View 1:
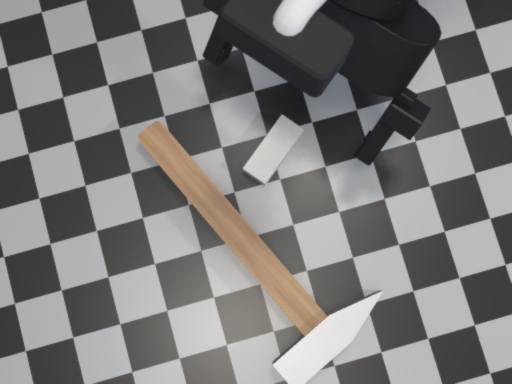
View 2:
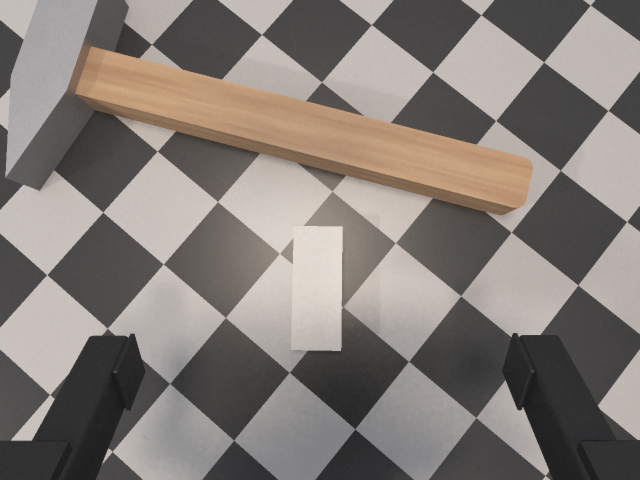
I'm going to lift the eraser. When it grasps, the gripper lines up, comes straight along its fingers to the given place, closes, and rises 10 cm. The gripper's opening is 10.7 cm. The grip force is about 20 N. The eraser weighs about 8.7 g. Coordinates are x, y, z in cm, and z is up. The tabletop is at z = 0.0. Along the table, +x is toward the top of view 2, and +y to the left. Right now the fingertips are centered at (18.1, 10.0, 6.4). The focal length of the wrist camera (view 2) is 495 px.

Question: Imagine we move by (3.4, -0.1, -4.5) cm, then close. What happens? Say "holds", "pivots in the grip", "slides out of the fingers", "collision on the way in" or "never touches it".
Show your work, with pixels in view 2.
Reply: Open fingertips: (188, 251) and (461, 250)
Their height above the table: 1.9 cm
Way in: clear.
Between the pads: nothing. They close 0.4 cm short of it.
Answer: never touches it
